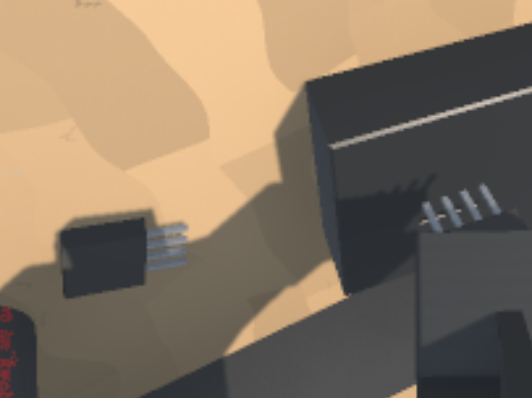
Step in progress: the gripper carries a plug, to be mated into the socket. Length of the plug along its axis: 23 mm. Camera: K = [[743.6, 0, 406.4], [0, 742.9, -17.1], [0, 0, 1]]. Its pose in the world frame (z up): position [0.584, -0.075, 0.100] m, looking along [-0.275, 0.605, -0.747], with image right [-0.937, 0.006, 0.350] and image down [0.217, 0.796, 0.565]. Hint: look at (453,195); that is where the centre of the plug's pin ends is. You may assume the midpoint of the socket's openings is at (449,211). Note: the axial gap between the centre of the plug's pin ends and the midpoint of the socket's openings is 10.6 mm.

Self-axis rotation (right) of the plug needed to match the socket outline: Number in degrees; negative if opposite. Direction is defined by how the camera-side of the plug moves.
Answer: 0
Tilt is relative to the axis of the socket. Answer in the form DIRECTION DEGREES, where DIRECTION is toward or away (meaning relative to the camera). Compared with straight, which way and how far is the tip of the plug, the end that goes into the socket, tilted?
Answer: away 5
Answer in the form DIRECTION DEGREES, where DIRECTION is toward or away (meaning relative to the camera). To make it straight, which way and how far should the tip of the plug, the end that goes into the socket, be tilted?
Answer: toward 5
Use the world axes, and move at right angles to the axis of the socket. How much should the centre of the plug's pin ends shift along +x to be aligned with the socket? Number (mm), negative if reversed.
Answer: -4.3
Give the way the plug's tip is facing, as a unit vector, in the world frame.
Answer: [0.00, 0.10, -1.00]
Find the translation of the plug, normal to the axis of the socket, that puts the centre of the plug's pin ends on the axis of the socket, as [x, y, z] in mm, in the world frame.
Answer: [-4.3, 20.4, 0.0]
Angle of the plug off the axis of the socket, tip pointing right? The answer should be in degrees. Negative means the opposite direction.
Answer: -2
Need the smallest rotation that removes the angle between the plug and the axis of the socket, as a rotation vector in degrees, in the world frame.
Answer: [-5, 0, 0]
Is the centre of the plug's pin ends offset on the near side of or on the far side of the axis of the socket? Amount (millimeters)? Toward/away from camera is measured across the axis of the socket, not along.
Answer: 20.8 mm to the near side
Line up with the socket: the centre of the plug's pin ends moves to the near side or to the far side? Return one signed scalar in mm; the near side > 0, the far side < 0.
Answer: -20.8
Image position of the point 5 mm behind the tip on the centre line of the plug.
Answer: (465,217)
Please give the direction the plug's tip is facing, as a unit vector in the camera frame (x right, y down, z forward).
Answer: [-0.35, -0.49, 0.80]
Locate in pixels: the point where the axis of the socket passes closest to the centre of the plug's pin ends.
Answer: (471,255)
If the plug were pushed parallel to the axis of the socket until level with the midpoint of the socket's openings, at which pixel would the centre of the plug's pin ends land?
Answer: (430,150)
